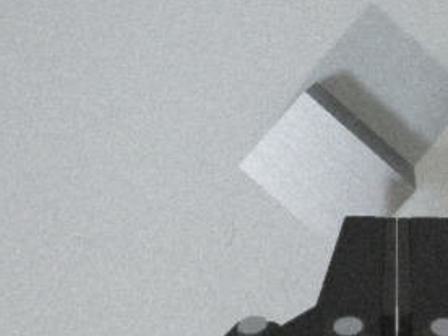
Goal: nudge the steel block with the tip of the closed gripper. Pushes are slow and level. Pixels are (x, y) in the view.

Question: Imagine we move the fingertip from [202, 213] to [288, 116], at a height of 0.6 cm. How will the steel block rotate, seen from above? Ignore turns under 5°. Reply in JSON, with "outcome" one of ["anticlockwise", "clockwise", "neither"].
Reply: {"outcome": "clockwise"}
